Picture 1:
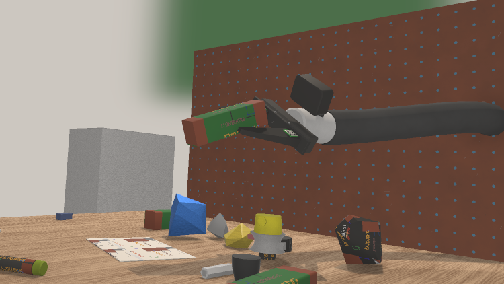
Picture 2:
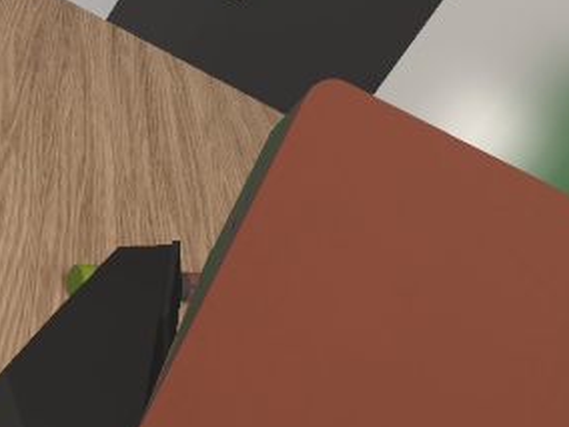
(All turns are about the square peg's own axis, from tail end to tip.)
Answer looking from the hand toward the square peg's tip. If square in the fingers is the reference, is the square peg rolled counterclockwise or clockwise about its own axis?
clockwise
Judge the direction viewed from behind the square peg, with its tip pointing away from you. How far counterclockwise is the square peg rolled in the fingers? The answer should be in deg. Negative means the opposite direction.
-29
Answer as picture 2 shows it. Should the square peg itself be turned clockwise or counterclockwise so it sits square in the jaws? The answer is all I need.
counterclockwise
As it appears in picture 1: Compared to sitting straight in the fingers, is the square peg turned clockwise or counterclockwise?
counterclockwise
